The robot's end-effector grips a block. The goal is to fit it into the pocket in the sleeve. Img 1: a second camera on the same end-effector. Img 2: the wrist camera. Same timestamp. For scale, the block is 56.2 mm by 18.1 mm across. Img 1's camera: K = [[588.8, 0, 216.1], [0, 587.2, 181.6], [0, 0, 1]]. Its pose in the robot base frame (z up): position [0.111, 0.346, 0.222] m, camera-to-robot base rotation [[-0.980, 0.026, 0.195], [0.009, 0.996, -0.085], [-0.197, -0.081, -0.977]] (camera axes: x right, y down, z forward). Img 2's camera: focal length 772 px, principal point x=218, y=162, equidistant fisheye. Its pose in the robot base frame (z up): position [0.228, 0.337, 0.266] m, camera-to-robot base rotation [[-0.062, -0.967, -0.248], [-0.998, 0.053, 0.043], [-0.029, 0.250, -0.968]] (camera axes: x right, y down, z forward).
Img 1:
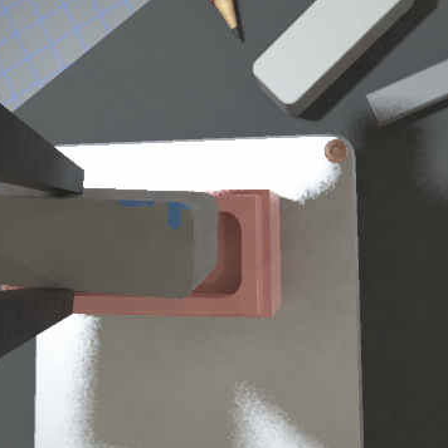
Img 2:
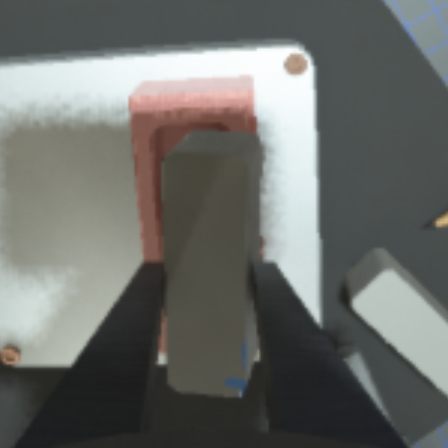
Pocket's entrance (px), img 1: x=123, y=254
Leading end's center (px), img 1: x=96, y=227
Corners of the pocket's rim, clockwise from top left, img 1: x=15, y=214, x=241, y=210, x=242, y=298, x=13, y=295
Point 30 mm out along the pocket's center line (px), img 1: x=69, y=260
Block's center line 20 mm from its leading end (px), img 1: x=54, y=243
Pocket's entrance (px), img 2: x=198, y=237
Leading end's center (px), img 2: x=223, y=247
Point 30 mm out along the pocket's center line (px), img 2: x=191, y=285
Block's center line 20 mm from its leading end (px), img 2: x=205, y=280
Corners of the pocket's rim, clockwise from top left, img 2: x=147, y=125, x=232, y=120, x=245, y=339, x=167, y=342
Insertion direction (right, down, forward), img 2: [0.03, -0.25, 0.97]
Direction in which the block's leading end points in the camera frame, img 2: [0.19, -0.24, 0.95]
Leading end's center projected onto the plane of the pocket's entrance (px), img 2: x=224, y=229
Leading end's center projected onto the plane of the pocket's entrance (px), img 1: x=116, y=227
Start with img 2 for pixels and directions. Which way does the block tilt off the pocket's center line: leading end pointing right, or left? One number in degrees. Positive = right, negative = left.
+9
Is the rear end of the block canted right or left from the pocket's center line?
Left
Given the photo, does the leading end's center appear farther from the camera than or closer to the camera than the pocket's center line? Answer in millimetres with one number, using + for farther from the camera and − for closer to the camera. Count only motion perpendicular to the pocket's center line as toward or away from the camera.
-2.8
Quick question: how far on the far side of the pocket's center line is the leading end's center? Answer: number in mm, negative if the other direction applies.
-2.8
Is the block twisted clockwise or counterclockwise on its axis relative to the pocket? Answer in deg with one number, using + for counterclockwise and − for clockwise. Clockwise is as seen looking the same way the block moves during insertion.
-4
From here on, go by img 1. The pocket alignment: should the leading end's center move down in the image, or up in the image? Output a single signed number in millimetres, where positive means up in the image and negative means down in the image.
-6.7
